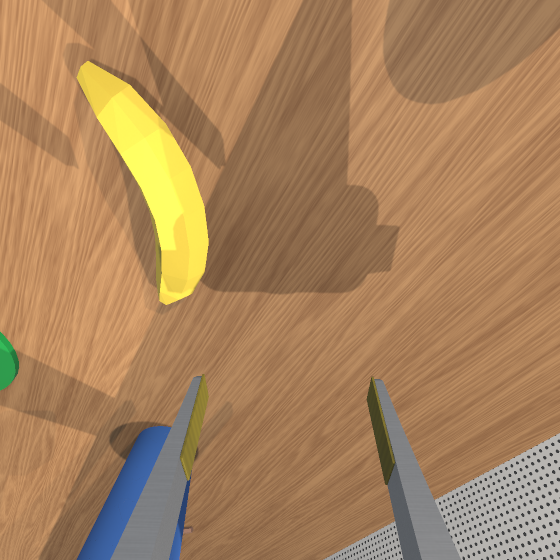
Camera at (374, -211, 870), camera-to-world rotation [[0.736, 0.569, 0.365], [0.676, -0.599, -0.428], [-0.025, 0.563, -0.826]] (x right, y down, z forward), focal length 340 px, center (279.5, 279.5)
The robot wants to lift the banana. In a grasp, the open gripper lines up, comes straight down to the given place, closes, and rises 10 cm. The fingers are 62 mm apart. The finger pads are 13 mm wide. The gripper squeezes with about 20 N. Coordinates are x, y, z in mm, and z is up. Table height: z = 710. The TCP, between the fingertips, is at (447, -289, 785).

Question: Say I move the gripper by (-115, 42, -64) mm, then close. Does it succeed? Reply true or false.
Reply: false

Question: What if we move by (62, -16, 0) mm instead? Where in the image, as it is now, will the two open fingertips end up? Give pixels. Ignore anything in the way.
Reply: (294, 460) and (427, 463)

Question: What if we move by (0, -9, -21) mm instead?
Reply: (204, 357) and (343, 359)
